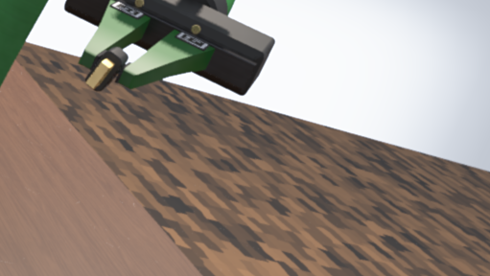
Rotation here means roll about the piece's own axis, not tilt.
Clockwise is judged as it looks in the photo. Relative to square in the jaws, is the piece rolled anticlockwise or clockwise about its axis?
Clockwise
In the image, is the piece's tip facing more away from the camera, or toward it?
Toward
